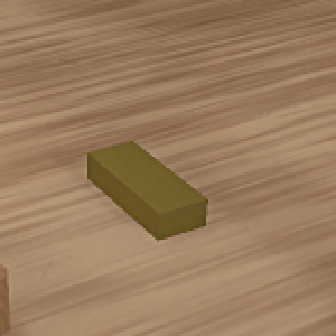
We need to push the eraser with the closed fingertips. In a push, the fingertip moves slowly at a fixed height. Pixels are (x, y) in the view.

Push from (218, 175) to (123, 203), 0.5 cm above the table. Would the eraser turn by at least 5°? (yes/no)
yes
